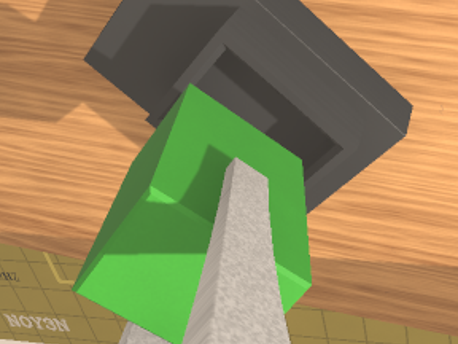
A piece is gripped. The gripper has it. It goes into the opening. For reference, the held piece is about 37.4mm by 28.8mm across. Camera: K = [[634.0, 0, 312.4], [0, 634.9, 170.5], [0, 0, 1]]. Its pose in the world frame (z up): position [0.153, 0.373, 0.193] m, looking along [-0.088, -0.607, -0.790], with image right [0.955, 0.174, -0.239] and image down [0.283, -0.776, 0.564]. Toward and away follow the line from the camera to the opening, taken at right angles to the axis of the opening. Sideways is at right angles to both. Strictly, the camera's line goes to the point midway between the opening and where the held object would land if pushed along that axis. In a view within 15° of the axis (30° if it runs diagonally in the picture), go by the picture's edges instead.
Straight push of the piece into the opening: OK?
Not yet. Tilt the piece's rear end 9 degrees left and 17 degrees away from the camera, pivoting on its tip. Roll it 3 degrees clockwise, as seen from its rear end. Shift the piece 3 mm right. Then guide it straight in.
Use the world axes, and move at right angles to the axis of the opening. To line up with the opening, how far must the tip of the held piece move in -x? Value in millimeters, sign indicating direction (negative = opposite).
-3
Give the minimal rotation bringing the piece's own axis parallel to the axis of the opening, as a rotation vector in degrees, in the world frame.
[12, -15, 0]
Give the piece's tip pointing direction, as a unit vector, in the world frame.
[-0.25, -0.21, -0.95]
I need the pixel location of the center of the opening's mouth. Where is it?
[247, 134]
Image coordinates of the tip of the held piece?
[217, 159]
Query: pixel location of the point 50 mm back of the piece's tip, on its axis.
[197, 260]
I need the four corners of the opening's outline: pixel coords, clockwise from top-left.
[223, 51], [334, 148], [267, 205], [164, 121]
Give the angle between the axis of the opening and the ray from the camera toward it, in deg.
38 degrees
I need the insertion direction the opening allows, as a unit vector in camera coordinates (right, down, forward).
[0.24, -0.56, 0.79]
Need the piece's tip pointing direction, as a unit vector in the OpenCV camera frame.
[-0.05, -0.44, 0.90]
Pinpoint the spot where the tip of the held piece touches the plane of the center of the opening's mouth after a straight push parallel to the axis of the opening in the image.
[238, 127]
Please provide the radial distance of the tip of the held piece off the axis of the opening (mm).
3 mm
